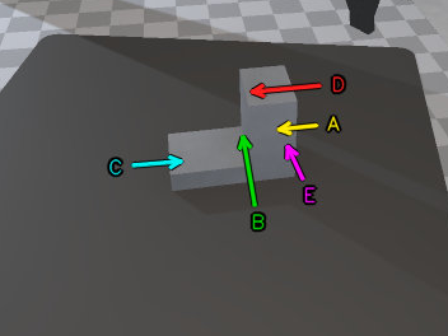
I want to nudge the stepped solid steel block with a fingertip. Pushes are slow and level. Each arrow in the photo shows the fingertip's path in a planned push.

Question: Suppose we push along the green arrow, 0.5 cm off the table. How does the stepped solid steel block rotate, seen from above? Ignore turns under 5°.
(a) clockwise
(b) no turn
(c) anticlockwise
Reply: a
